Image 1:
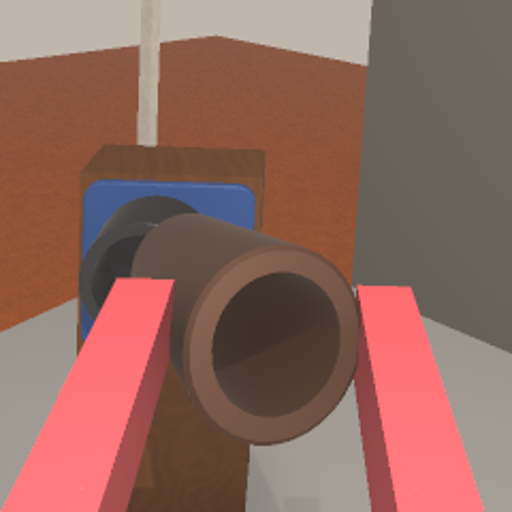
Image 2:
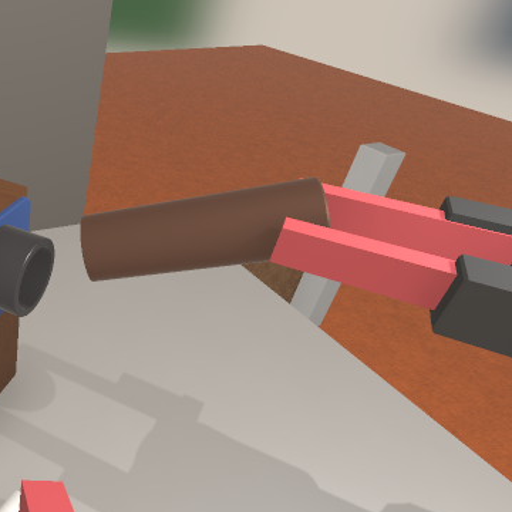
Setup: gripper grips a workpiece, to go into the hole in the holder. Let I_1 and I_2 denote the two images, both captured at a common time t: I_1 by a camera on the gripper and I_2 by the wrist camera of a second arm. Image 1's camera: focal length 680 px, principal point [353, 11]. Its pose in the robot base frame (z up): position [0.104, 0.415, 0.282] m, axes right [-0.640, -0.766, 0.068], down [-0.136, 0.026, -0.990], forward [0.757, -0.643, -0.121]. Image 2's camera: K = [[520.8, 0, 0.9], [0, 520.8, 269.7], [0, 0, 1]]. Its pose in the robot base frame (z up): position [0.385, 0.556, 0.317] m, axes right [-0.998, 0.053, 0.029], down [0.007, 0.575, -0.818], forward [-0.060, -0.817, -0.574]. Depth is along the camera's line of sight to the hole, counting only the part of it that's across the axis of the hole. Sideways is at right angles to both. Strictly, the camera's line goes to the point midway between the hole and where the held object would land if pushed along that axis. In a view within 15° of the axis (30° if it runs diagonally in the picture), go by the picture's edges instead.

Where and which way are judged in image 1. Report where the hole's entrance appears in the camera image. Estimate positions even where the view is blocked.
[142, 282]
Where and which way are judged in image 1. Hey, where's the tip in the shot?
[187, 268]
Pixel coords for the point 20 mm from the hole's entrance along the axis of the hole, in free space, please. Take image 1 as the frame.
[130, 311]
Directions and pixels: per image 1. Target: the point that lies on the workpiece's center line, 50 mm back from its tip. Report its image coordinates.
[214, 290]
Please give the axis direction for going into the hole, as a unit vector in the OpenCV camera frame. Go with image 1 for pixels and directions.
[-0.09, -0.13, 0.99]
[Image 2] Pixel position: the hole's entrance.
[35, 278]
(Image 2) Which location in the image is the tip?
[89, 248]
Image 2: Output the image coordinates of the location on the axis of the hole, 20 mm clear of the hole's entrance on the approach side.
[66, 289]
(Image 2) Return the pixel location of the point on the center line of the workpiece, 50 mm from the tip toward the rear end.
[179, 235]
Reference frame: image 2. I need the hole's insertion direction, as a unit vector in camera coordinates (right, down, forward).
[-0.85, -0.32, 0.42]
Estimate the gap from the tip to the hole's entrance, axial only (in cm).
2.28 cm
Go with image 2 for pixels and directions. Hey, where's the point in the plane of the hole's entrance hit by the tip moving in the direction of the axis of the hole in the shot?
[53, 236]
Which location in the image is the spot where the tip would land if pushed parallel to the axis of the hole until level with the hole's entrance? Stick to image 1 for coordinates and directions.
[196, 239]
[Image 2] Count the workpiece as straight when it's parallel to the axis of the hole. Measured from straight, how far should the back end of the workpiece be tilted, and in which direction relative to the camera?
1.7°, toward the camera
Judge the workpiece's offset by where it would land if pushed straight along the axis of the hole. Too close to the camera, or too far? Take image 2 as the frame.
Too far.
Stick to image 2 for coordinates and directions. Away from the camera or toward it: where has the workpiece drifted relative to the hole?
Away from it
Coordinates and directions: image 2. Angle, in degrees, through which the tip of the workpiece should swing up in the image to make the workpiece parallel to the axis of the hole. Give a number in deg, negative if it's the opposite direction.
26.2
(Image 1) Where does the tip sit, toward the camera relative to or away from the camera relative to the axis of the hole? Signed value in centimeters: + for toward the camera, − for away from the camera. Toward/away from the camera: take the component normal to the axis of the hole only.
2.33
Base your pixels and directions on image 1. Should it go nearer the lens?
No
